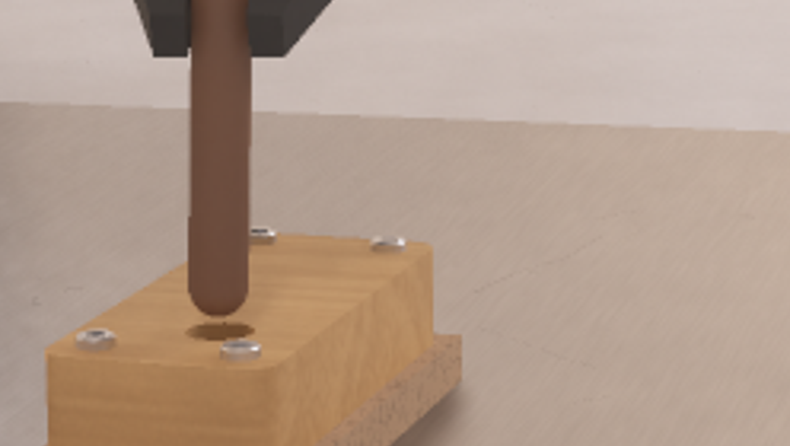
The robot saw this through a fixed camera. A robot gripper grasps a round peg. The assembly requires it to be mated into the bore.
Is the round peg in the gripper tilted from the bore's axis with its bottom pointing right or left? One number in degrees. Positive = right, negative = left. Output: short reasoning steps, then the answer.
Bottom at (218, 315)
30 mm back along its center line: (221, 75)
If it were straight, that would be at (211, 73)
The difference has a component of 9.2 px right
At about 8.36 px/mm, that's 9.2 / 8.36 = 1.1 mm
Its top leans asin(1.1 / 30) = 2° that way, so its bottom points left
Final answer: -2
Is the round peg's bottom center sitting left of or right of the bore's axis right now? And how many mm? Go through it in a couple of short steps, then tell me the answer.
Bottom at (218, 315), bore at (219, 331)
Gap along the axis ≈ 2.3 mm
Pushed straight in, it lands at (218, 333)
Its miss has a component of 1.4 px left
Scale that way ≈ 8.21 px/mm
Offset = 1.4 / 8.21 = 0.2 mm
Final answer: left, 0.2 mm
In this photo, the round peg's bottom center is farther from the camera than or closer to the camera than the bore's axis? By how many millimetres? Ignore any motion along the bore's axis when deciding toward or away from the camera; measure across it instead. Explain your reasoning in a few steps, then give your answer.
Bottom at (218, 315), bore at (219, 331)
Gap along the axis ≈ 2.3 mm
Pushed straight in, it lands at (218, 333)
Its miss has a component of 2.2 px closer to the camera
Scale that way ≈ 2.1 px/mm
Offset = 2.2 / 2.1 = 1.0 mm
Final answer: closer, 1.0 mm
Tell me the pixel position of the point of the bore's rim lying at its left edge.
(184, 332)
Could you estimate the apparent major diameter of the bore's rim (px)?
70 px
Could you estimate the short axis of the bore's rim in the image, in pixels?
18 px
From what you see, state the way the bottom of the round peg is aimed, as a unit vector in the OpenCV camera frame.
[-0.03, 0.97, 0.23]
